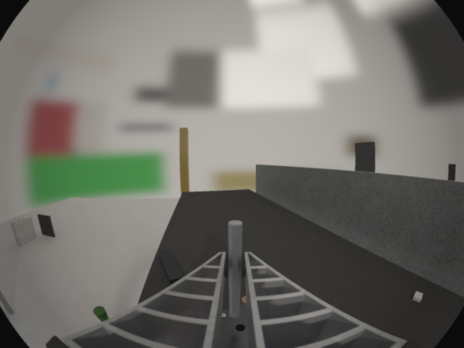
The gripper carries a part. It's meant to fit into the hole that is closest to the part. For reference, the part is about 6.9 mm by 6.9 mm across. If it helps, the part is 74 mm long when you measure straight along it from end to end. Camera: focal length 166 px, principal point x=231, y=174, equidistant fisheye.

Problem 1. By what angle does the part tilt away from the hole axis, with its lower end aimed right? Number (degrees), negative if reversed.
-1

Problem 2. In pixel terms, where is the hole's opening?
x=240, y=327

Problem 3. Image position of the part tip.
x=234, y=314

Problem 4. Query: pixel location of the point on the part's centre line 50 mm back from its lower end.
x=235, y=261

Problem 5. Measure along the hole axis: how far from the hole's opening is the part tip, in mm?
18.8 mm

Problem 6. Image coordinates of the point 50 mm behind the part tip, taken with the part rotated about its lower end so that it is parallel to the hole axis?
x=233, y=261
